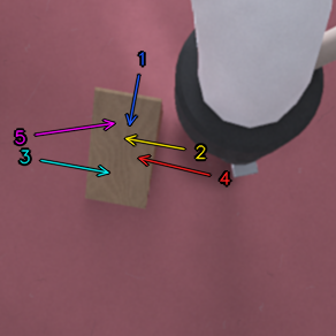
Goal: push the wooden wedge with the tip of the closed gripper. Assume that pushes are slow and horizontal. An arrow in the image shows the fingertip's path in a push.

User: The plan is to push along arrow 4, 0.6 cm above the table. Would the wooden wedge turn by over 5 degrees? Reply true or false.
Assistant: true
